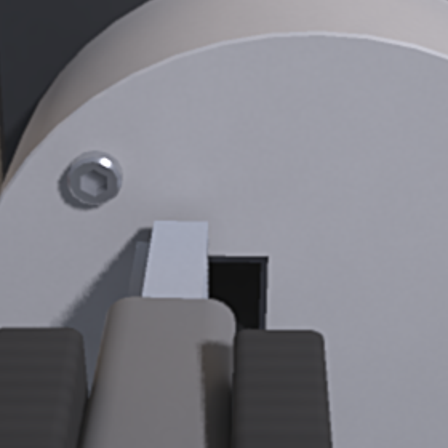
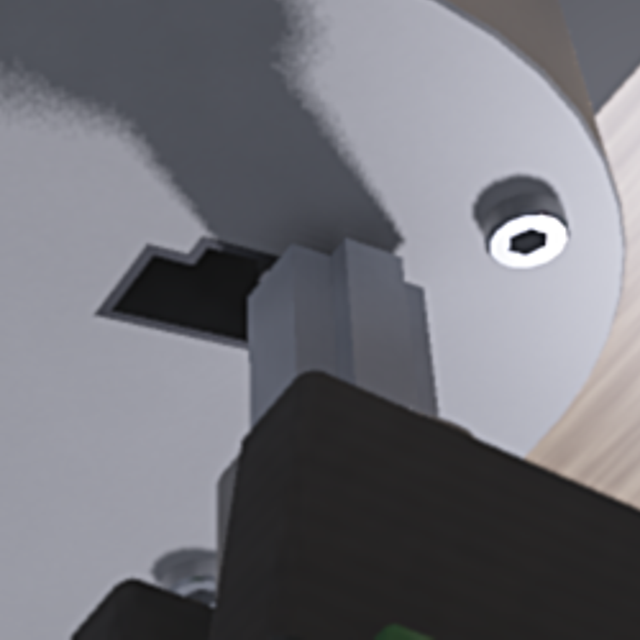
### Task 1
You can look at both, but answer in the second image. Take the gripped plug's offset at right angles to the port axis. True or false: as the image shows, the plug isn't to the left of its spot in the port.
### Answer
True

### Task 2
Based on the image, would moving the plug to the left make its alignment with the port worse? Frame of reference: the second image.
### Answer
No

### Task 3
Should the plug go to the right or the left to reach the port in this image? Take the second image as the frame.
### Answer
The left

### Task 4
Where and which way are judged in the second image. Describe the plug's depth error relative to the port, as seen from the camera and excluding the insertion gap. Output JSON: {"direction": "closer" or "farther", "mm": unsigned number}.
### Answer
{"direction": "closer", "mm": 1.3}

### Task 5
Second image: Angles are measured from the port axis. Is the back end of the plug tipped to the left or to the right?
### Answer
left

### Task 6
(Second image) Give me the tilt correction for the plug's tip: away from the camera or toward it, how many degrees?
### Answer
Toward the camera, 3°
